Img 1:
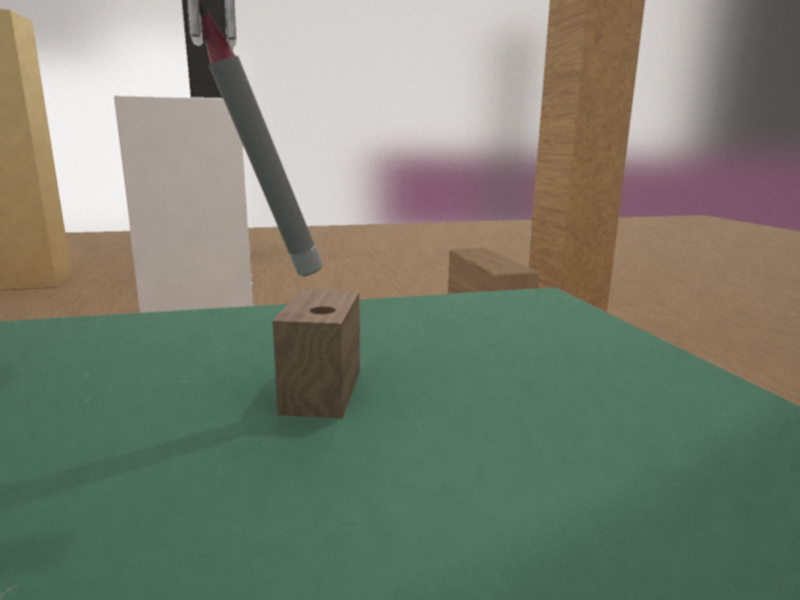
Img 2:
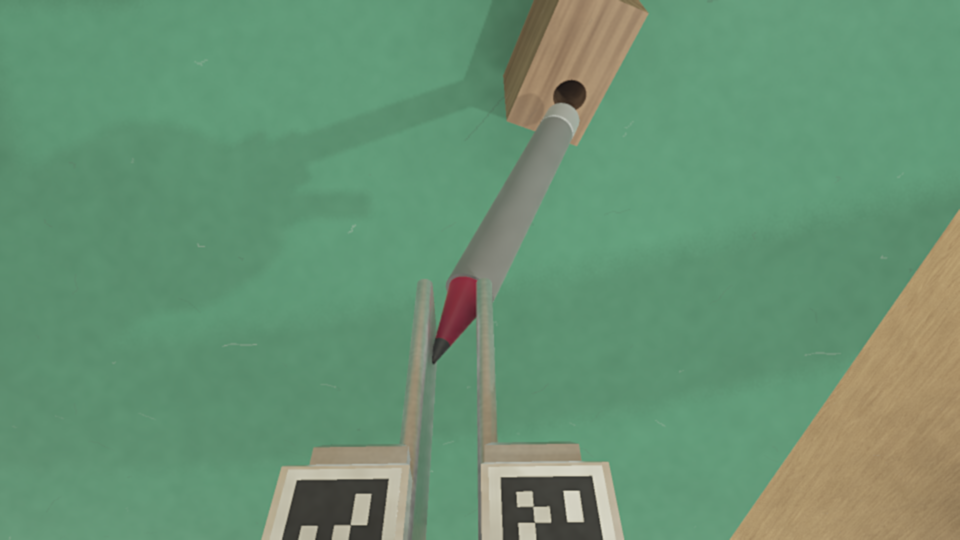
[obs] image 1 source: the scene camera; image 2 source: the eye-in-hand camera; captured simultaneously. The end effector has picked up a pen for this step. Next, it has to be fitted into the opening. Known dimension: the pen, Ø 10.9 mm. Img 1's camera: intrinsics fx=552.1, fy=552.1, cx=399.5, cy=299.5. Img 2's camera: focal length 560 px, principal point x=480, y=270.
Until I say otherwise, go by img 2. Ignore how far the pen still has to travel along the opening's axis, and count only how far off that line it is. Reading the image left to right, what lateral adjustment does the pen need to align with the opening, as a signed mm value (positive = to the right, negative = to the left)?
+3.9 mm
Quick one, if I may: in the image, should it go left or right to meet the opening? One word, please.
right
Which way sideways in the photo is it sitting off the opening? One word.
left
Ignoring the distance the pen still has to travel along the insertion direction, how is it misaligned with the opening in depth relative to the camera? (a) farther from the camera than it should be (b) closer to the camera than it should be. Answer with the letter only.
b
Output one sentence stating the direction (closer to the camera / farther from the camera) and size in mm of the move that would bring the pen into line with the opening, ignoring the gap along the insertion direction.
Move it 1.5 mm farther from the camera.
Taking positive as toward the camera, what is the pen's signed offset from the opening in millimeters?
+1.5 mm
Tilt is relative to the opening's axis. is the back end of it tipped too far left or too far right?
left
